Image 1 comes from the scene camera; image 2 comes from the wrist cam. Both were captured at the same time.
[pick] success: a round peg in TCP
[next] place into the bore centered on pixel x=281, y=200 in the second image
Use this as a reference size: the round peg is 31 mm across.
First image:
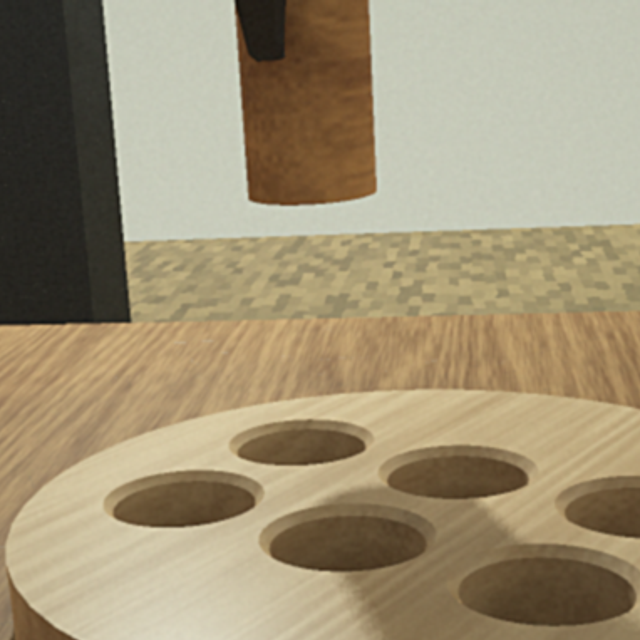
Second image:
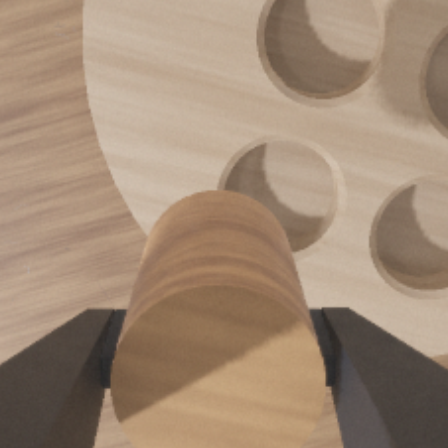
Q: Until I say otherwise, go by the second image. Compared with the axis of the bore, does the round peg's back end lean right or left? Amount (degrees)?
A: Right, 1°
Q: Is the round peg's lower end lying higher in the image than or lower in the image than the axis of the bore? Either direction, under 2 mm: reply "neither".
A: neither
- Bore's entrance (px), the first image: (301, 441)
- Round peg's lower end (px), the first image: (312, 194)
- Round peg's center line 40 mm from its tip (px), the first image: (302, 21)
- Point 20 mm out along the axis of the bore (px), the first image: (296, 361)
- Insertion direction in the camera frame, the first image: [0.06, 0.96, 0.29]
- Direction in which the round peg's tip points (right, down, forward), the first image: [0.07, 0.95, 0.30]
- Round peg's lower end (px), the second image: (217, 263)
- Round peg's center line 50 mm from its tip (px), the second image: (218, 355)
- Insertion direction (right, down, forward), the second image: [0.01, -0.35, 0.94]
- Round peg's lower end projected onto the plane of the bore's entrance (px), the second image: (221, 202)
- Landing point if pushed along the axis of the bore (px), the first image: (323, 421)
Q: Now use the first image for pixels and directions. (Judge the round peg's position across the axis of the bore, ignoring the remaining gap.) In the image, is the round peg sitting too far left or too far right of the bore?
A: Right
